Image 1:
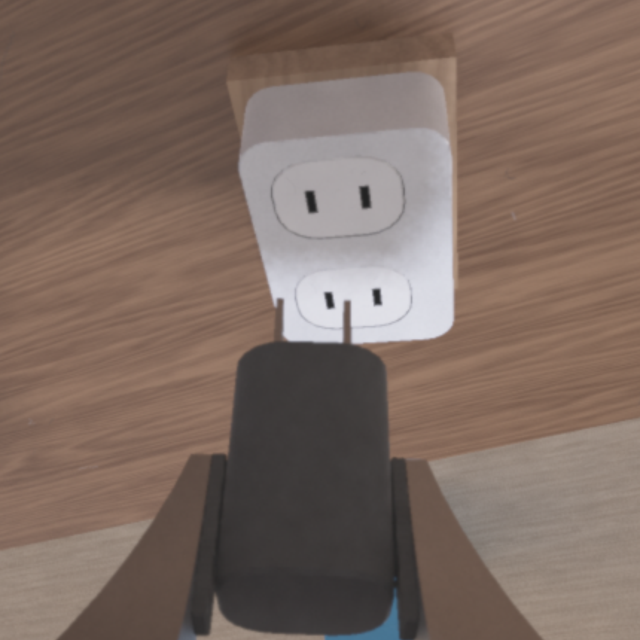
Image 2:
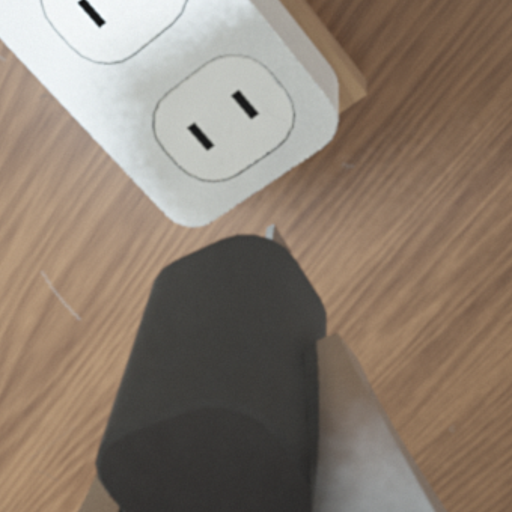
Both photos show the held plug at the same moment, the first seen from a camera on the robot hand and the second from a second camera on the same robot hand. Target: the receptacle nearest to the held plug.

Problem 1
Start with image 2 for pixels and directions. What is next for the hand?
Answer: Twist the held plug 9° counterclockwise, as seen from its back end. Move the held plug 11 mm left and 5 mm closer to the camera. Then guide it straight in.
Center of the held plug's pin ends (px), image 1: [313, 308]
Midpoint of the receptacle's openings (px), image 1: [338, 199]
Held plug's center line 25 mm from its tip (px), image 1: [310, 418]
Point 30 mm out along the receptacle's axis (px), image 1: [336, 296]
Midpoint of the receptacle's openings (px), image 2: [222, 120]
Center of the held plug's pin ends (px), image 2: [248, 251]
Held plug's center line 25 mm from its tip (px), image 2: [234, 333]
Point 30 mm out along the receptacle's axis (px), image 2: [205, 184]
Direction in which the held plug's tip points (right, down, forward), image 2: [0.11, -0.51, 0.85]
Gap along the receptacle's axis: 43 mm
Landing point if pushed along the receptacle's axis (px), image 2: [265, 150]
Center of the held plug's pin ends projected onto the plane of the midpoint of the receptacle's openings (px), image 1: [318, 163]
